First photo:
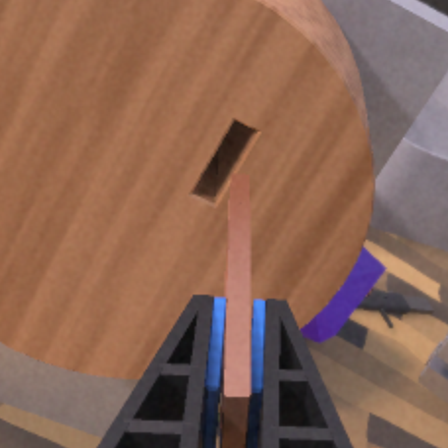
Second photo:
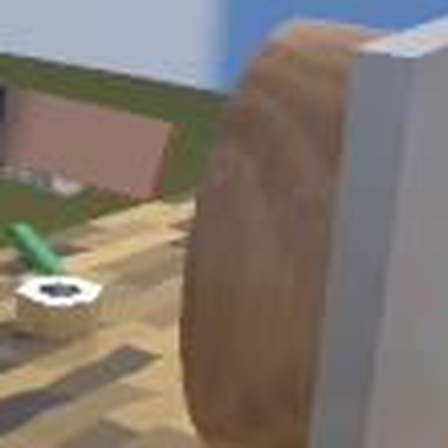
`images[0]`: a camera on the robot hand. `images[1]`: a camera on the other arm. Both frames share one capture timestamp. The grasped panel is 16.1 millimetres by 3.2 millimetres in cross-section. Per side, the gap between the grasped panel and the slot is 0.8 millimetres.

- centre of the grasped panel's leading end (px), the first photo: (237, 215)
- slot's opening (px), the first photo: (224, 164)
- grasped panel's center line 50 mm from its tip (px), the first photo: (234, 392)
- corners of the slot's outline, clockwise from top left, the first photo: (234, 121), (258, 132), (214, 205), (191, 194)
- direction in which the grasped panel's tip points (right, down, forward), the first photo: [-0.11, -0.46, 0.88]
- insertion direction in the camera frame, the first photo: [-0.08, -0.52, 0.85]
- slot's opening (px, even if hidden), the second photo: (255, 185)
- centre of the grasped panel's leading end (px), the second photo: (164, 163)
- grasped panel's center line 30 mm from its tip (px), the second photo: (35, 131)
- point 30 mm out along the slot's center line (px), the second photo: (119, 160)
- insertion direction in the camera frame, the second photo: [0.91, 0.23, -0.35]
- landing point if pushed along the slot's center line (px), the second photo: (251, 179)
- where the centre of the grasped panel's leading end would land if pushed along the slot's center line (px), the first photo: (240, 162)

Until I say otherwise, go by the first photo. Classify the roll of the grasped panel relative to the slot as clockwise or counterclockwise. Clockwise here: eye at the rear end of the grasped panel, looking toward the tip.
counterclockwise

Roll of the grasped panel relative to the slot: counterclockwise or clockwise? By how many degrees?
counterclockwise, 23.9°

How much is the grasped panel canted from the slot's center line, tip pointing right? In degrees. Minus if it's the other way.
-0.9

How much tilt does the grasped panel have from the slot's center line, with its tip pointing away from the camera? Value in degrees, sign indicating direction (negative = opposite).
3.8

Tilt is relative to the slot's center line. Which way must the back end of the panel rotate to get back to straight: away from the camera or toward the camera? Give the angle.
Away from the camera, 3.8°

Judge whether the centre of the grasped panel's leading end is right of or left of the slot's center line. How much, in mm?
right, 3 mm

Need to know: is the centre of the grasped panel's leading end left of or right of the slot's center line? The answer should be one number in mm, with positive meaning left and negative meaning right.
-3

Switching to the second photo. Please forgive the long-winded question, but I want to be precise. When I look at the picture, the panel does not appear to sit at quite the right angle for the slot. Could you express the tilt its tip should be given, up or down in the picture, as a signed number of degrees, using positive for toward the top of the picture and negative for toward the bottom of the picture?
+3.9°

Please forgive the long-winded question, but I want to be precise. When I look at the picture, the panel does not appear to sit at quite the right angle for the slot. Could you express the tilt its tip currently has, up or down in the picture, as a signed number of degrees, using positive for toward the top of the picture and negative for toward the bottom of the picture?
-3.9°
